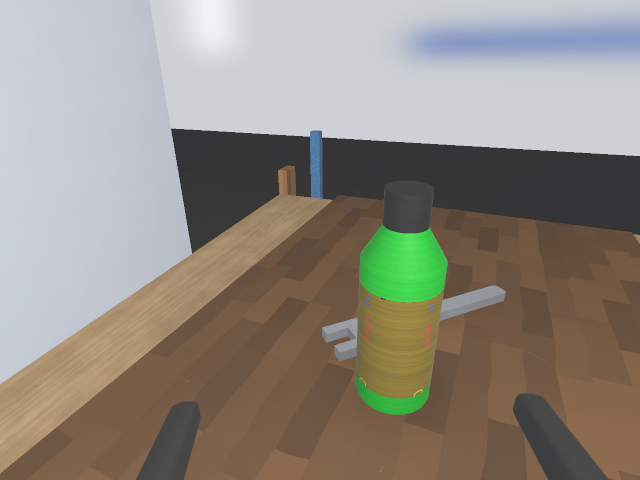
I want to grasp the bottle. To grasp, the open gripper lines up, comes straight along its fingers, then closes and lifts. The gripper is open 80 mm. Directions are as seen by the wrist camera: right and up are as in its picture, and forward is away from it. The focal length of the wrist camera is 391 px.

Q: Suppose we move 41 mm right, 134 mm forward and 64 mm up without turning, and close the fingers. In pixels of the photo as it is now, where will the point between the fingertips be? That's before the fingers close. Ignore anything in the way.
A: (404, 203)

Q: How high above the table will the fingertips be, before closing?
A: 140 mm

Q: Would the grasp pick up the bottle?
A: Yes.

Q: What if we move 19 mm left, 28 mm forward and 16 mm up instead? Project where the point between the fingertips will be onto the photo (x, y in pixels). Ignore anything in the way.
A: (292, 320)

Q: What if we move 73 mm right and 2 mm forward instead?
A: (636, 403)

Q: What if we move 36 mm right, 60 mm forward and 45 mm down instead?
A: (430, 454)

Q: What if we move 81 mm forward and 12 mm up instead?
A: (340, 307)

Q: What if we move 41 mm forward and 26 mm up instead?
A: (346, 286)

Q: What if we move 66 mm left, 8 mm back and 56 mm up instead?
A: (78, 183)

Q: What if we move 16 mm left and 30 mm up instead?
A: (293, 289)
